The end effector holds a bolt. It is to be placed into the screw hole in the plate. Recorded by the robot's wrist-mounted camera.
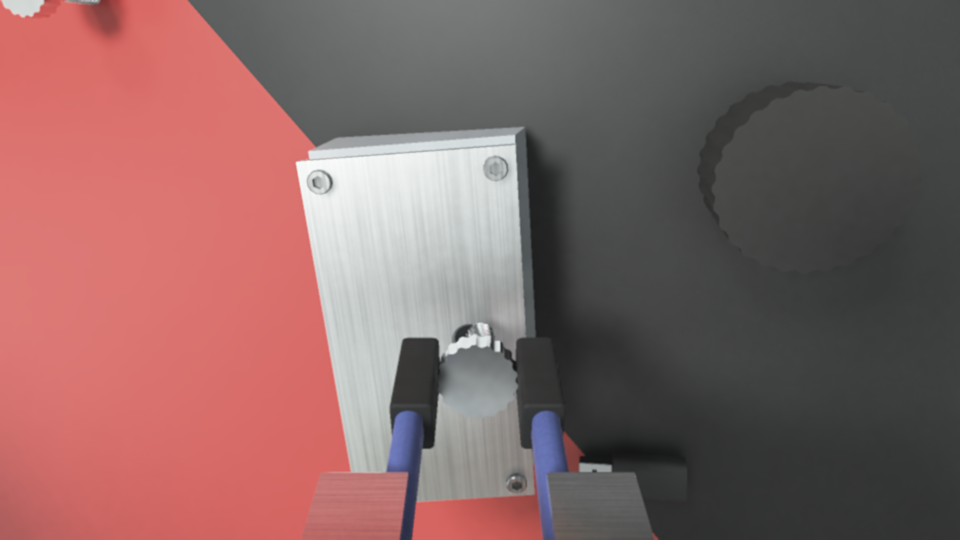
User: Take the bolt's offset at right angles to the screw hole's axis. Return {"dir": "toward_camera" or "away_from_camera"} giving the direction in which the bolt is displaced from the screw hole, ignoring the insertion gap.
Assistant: {"dir": "toward_camera"}

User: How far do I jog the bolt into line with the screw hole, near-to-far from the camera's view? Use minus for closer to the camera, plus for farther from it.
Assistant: +4.3 mm

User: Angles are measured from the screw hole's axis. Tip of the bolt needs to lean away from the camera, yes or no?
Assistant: No

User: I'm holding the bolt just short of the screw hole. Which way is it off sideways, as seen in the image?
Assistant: Right.

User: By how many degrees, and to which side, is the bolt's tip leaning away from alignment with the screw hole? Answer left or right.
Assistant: 2 degrees, right

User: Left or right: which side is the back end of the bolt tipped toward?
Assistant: Left

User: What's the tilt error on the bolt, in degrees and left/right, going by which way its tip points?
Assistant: 2° right
